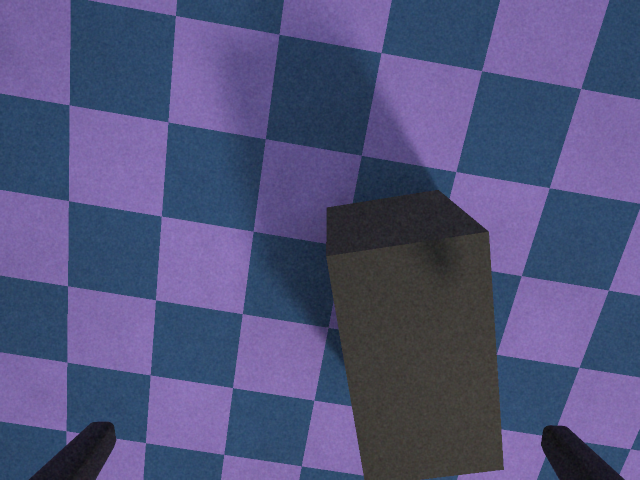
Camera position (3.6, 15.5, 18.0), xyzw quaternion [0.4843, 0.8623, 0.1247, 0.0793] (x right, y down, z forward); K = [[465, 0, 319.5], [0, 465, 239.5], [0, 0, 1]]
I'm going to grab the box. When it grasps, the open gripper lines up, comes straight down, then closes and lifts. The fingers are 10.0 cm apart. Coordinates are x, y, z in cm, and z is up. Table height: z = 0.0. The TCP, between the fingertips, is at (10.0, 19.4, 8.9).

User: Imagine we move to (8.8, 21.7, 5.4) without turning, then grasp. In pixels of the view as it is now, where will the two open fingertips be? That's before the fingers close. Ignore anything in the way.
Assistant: (249, 360) and (576, 362)

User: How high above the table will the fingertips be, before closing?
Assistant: 5.4 cm

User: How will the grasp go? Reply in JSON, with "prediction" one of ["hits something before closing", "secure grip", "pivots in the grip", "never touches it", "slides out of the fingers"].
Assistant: {"prediction": "secure grip"}

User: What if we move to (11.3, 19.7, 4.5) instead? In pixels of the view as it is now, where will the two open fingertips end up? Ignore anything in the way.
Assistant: (164, 373) and (464, 375)

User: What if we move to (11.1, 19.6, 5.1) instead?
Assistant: (158, 378) and (472, 380)
